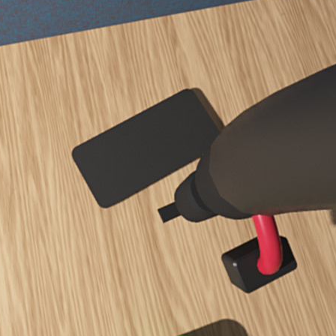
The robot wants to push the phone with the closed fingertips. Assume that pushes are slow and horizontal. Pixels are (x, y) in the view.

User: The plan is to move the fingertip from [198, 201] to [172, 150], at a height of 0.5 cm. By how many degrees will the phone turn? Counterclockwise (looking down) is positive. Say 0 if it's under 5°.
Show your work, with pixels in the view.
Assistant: In the view, it goes mostly up.
The center of mass is at [147, 146].
The push's line passes right of the center of mass.
Pushing up, right of the center of mass, turns it counterclockwise.
Answer: 13
